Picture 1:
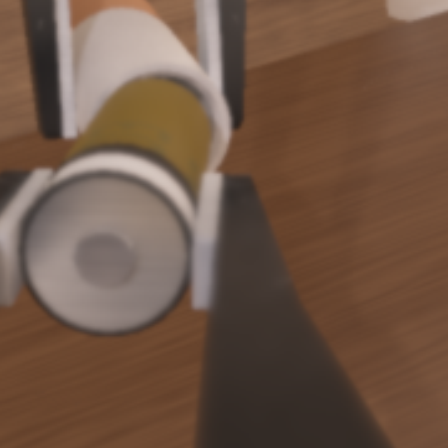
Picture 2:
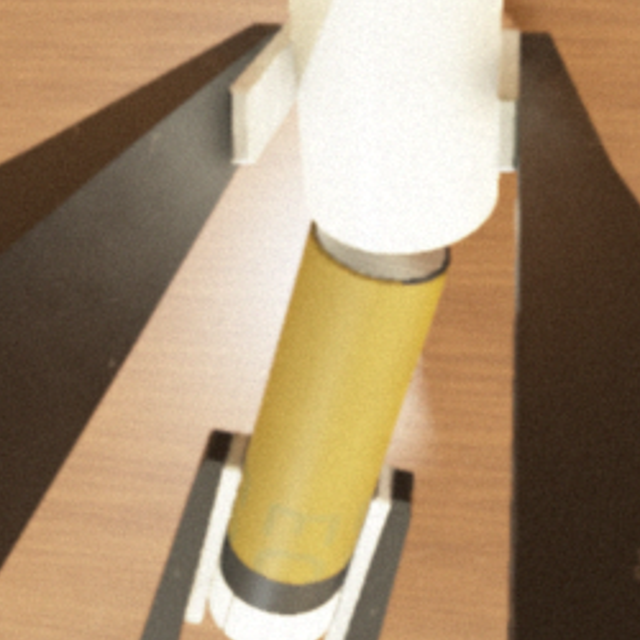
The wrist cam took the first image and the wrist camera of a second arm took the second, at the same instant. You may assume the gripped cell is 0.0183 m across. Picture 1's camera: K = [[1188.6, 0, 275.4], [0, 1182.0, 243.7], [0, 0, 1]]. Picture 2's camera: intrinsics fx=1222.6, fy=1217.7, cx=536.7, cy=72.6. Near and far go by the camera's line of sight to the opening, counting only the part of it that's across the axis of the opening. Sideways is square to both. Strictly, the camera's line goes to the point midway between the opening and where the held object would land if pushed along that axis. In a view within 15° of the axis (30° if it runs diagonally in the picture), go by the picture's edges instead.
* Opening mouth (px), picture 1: (160, 133)
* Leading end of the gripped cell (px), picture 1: (152, 136)
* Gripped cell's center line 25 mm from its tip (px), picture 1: (139, 171)
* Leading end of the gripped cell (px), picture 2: (381, 238)
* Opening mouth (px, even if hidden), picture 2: (402, 188)
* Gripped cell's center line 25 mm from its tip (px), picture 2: (335, 390)
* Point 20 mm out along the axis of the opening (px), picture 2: (406, 306)
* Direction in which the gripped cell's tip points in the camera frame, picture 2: [0.30, -0.87, -0.39]
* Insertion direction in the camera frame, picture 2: [0.04, -0.83, -0.55]
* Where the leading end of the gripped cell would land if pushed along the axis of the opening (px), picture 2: (380, 198)
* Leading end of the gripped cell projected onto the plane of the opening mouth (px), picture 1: (144, 122)
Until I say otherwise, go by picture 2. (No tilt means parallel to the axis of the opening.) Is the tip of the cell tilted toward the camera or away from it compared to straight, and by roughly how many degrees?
Away from the camera, 7°
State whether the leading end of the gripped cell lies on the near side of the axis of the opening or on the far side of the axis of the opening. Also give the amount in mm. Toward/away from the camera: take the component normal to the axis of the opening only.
1.6 mm to the near side
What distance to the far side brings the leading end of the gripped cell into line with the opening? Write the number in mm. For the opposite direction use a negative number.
1.6
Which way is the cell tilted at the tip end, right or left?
Right
